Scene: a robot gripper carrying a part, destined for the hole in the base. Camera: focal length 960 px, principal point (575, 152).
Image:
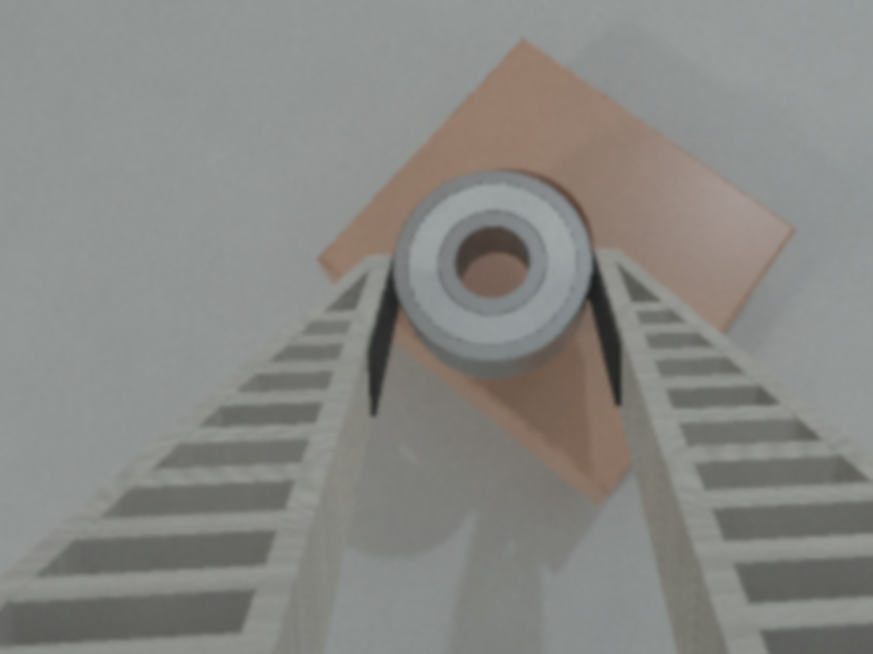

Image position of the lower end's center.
(496, 286)
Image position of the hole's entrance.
(509, 246)
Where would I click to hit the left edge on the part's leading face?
(404, 292)
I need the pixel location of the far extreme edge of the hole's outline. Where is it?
(505, 168)
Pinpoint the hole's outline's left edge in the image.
(424, 251)
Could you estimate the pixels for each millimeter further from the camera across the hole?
4.9
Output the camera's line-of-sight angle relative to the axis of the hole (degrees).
18°
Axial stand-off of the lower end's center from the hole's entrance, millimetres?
14.9 mm
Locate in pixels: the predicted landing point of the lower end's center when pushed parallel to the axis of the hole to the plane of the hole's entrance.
(498, 308)
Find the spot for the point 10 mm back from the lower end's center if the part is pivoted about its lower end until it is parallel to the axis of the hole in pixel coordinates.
(495, 269)
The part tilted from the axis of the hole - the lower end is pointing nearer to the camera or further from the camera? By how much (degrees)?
0°
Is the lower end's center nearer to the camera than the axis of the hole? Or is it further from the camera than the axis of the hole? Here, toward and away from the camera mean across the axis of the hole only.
nearer
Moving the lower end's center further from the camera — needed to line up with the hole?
yes
